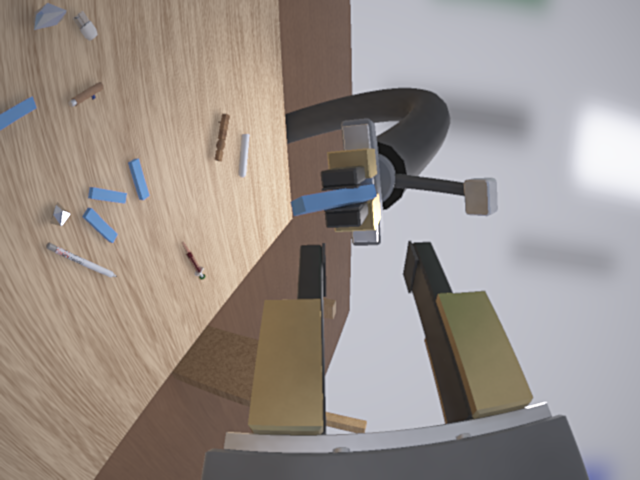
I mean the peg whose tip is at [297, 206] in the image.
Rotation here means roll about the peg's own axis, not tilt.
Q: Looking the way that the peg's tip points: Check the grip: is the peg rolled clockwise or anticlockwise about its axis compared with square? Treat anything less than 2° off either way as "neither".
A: Clockwise
